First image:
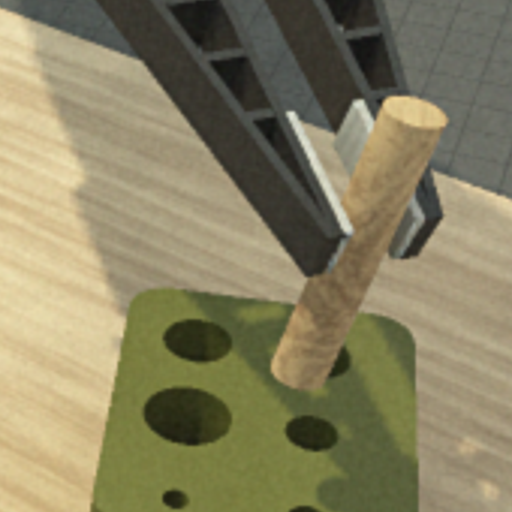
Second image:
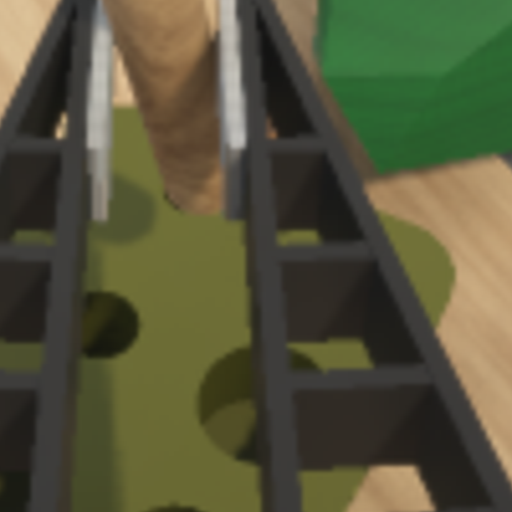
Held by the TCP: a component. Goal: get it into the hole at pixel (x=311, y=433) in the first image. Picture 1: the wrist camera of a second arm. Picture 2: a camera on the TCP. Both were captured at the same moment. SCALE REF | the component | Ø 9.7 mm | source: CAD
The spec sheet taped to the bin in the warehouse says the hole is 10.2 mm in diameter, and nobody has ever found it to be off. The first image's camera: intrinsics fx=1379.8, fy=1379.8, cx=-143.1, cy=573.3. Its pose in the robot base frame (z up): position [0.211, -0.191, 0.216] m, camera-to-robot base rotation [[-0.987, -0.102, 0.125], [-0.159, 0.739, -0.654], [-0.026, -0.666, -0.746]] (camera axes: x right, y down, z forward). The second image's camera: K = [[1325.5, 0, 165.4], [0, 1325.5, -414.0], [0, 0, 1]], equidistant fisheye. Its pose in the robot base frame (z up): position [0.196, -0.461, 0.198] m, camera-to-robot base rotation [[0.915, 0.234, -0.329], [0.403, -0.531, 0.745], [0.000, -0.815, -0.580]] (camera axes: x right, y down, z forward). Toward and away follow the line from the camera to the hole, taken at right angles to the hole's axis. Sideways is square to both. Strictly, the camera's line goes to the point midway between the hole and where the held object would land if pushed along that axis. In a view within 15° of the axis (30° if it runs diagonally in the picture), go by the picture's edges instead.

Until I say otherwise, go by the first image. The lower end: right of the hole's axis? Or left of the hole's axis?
Left
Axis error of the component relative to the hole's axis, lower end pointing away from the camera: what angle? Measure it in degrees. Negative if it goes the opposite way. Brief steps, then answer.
Lower end at [297, 373]
30 mm back along its center line: [364, 224]
If it were straight, that would be at [337, 227]
The difference has a component of 9.8 px away from the camera
At about 3.55 px/mm, that's 9.8 / 3.55 = 2.8 mm
Its upper end leans asin(2.8 / 30) = 5° that way, so its lower end points toward the camera
=> -5
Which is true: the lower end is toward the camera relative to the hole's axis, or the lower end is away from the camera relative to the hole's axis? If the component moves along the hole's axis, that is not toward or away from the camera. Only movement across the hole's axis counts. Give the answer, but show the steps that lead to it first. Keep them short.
The first image: lower end at [297, 373], hole at [311, 433]
The second image: lower end at [205, 179], hole at [100, 324]
Let g be the gap along the axis, d the offset away from the first image's camera, and s the offset to the right in the first image
s ≈ -5.3 mm
In the first image it looks 9.6 mm out along the axis: 0.76 g + 0.65 d + 0.01 s = 9.6
In the second image it looks 16.2 mm out along the axis: 0.39 g - 0.67 d + 0.64 s = 16.2
Solving: g = 25.2 mm, d = -14.6 mm
=> Toward
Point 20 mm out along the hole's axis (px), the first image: [335, 352]
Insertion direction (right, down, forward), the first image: [0.03, 0.67, 0.75]
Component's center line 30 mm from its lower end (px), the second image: [164, 40]
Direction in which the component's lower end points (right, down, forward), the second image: [0.16, 0.81, 0.57]
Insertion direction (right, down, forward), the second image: [0.00, 0.81, 0.58]
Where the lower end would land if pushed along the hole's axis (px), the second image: [200, 267]
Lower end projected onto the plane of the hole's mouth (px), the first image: [269, 476]
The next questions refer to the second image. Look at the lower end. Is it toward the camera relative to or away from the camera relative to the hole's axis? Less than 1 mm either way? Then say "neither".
Away
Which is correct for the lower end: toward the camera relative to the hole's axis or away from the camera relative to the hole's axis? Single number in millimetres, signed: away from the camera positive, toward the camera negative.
8.3
